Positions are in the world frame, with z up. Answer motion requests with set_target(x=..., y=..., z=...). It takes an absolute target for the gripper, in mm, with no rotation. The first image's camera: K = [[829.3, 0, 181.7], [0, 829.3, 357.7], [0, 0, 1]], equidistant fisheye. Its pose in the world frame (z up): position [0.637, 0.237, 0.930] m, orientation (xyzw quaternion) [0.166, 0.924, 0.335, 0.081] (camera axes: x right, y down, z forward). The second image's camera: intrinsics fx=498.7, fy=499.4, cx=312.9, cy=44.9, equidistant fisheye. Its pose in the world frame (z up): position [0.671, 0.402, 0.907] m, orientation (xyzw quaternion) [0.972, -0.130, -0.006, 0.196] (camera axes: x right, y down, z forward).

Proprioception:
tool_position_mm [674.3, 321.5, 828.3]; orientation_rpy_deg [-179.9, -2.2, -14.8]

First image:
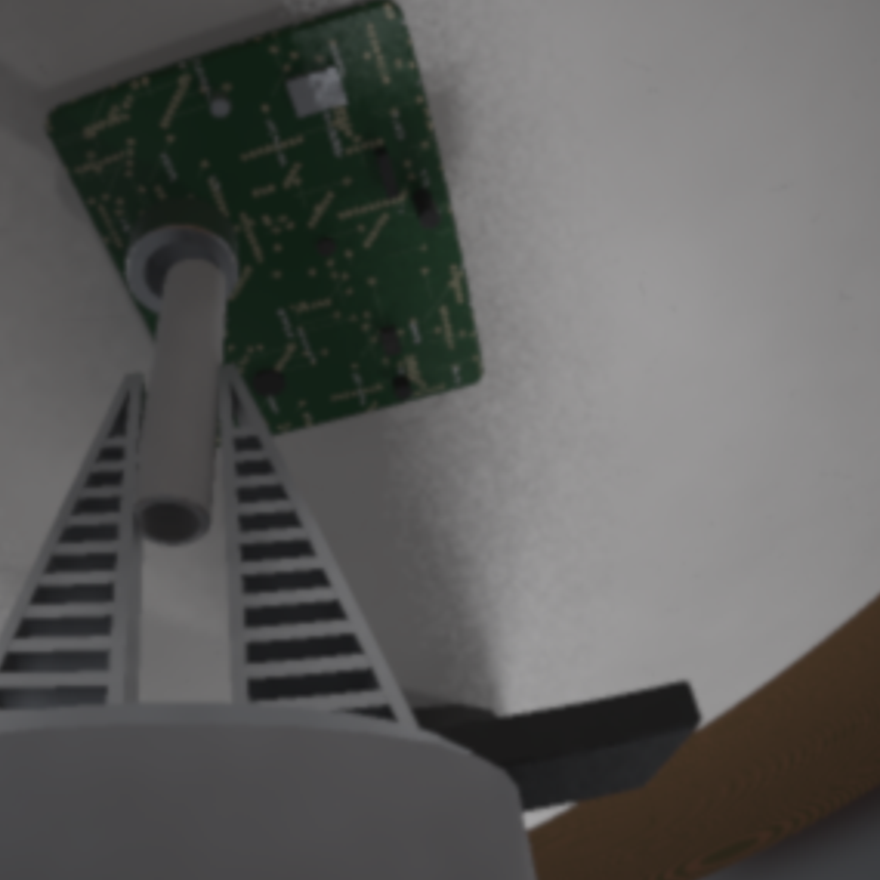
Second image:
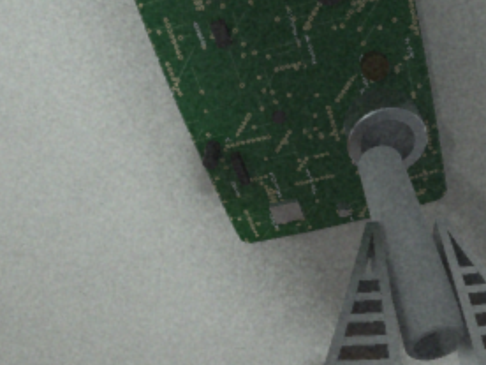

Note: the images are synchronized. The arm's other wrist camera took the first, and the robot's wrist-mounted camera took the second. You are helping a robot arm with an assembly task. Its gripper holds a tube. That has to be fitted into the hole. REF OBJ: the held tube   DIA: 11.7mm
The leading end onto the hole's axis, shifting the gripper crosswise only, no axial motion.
set_target(x=677.8, y=322.6, z=828.3)
